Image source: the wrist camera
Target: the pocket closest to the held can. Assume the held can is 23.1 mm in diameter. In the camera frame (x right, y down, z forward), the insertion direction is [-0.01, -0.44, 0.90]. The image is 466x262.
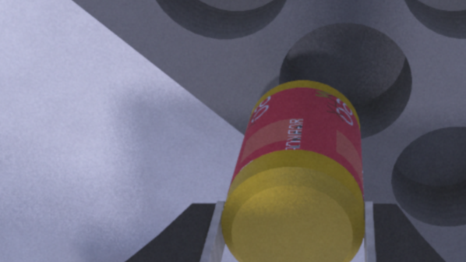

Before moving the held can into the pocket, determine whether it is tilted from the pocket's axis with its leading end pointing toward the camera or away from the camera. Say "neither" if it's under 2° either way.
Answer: Away

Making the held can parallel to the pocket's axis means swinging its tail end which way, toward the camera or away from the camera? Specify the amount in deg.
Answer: Away, 3°

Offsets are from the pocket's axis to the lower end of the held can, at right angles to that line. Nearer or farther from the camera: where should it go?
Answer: nearer

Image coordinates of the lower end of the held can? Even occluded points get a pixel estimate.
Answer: (305, 126)

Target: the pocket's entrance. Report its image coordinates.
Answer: (345, 84)

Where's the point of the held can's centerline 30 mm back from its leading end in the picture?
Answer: (294, 214)

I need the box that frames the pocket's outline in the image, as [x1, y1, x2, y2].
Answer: [279, 23, 411, 140]

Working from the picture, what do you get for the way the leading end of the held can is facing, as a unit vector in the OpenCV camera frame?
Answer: [-0.01, -0.40, 0.92]

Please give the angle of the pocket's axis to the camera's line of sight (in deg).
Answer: 28°

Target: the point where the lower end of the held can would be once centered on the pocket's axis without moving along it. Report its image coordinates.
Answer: (345, 107)

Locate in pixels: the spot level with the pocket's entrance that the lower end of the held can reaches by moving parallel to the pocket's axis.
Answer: (307, 102)

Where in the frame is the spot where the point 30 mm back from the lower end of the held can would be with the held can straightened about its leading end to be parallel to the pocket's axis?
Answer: (294, 221)
